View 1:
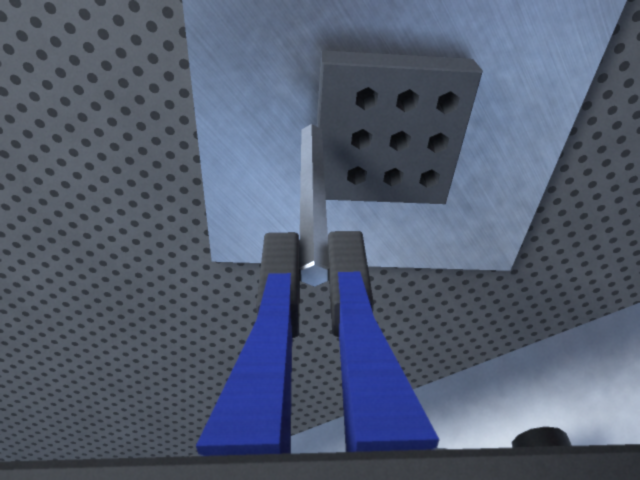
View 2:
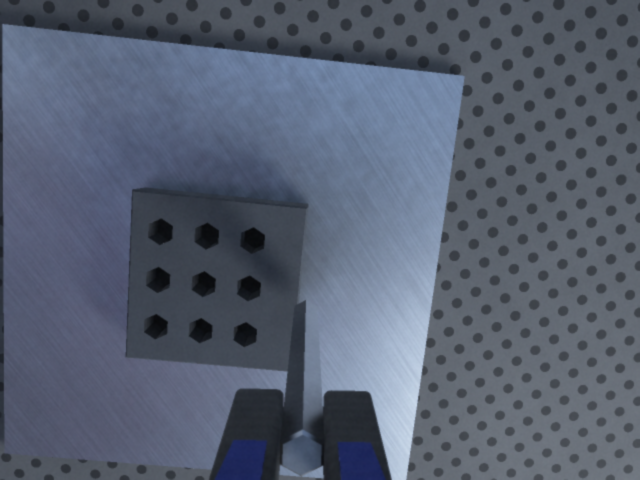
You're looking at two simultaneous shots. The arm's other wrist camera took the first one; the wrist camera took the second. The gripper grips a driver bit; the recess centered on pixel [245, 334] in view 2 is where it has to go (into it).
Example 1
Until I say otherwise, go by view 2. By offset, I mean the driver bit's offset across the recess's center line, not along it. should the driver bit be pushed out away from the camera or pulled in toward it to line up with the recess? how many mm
pushed out away from the camera, 15.9 mm
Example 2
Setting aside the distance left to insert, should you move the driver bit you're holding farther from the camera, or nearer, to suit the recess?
Farther
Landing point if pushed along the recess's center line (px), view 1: [311, 126]
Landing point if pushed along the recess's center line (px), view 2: [305, 306]
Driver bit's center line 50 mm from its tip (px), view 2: [304, 372]
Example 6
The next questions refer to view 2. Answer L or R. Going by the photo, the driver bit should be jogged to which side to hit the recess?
L
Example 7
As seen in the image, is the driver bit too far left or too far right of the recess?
Too far right
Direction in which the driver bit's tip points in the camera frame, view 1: [-0.02, -0.63, 0.78]
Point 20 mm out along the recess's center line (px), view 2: [237, 356]
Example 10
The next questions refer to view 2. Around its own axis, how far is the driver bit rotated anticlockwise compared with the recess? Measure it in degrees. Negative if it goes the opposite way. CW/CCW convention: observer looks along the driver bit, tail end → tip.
4
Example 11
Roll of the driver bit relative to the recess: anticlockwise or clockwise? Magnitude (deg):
Anticlockwise, 4°
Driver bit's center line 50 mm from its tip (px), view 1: [313, 203]
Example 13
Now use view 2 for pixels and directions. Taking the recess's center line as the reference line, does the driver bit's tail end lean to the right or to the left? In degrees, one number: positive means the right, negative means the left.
0
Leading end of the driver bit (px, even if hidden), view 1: [311, 134]
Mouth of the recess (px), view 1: [366, 98]
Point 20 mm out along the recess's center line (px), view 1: [372, 120]
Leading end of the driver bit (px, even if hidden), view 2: [305, 311]
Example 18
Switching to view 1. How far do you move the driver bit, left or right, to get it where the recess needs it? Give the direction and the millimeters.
24.2 mm right
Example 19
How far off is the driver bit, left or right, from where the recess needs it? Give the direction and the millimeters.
24.2 mm left
